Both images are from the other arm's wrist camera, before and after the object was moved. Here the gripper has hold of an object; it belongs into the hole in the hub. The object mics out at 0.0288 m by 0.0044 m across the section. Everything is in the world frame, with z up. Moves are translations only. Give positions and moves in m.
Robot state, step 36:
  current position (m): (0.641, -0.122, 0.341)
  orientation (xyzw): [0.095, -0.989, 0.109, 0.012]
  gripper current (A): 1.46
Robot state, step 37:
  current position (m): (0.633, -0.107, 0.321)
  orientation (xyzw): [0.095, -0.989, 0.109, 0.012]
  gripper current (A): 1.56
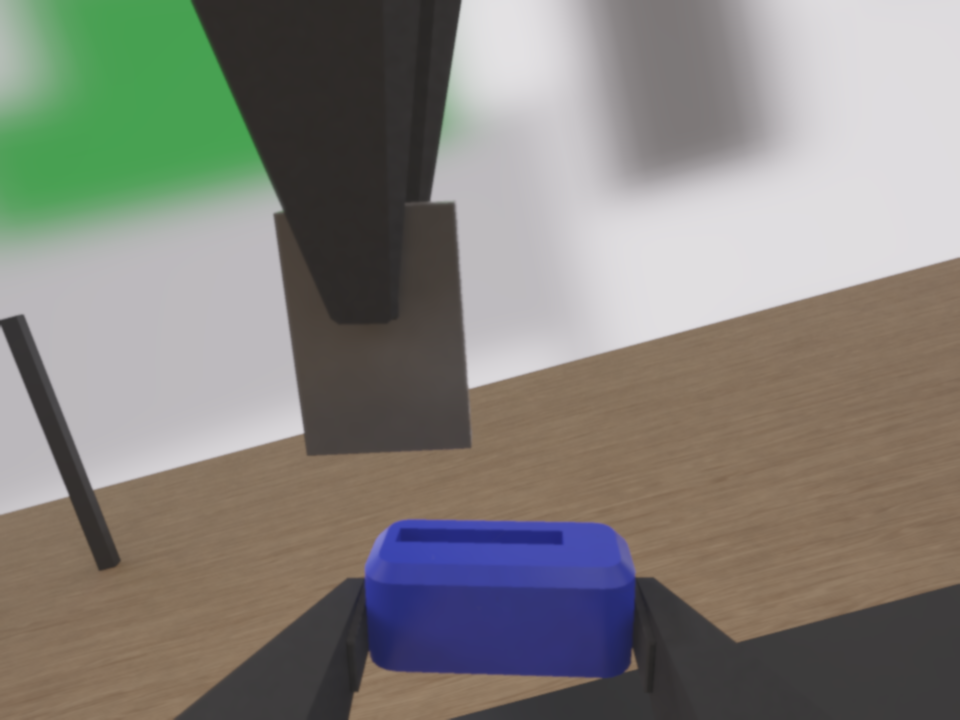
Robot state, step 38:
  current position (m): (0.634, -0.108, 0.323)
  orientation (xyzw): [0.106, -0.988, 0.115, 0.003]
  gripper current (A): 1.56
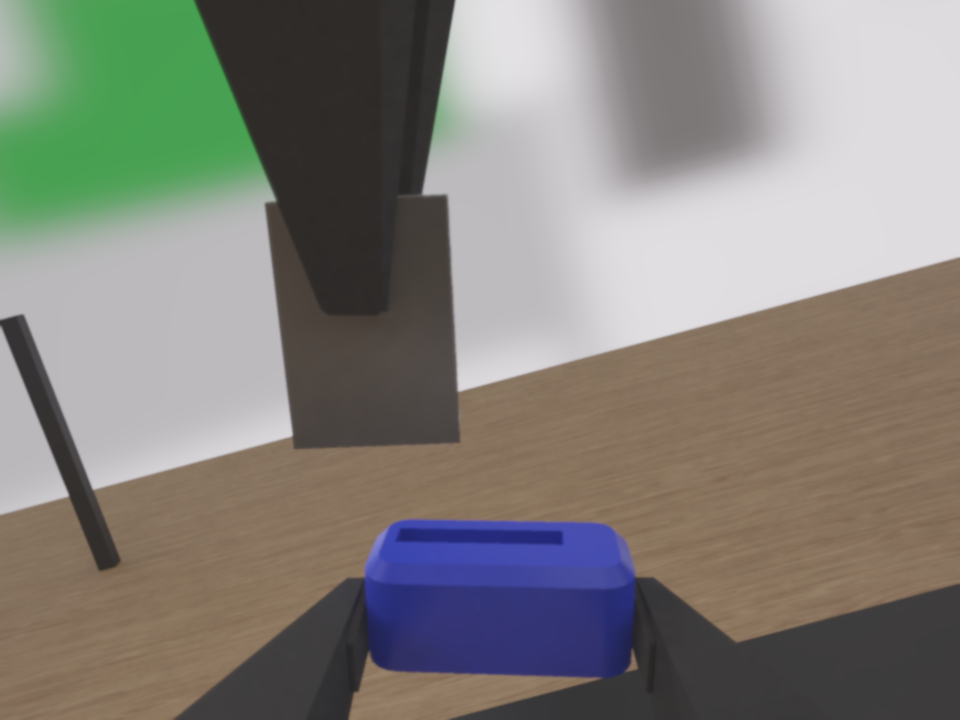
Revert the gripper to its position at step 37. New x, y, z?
(0.633, -0.107, 0.321)

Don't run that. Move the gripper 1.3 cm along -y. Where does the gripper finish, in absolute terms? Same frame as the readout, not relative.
(0.634, -0.121, 0.323)
